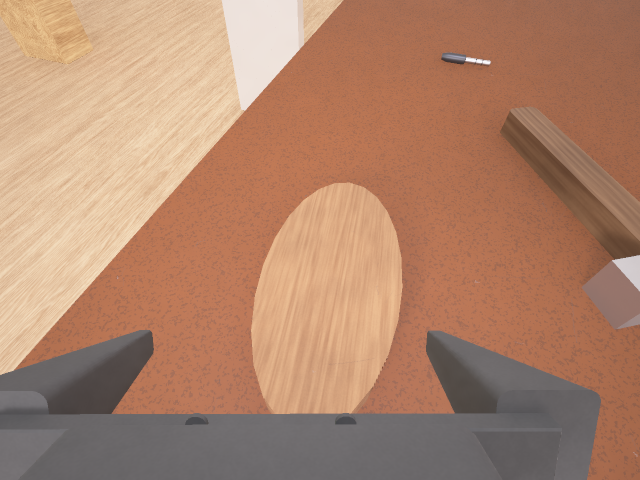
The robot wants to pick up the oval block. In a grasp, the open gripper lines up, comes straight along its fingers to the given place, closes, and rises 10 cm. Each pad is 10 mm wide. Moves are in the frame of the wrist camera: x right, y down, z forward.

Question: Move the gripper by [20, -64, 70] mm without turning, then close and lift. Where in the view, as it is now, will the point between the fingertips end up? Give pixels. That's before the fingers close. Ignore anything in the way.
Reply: [333, 201]

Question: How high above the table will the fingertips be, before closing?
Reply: 51 mm

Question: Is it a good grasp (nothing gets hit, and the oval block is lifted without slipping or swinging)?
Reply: No.
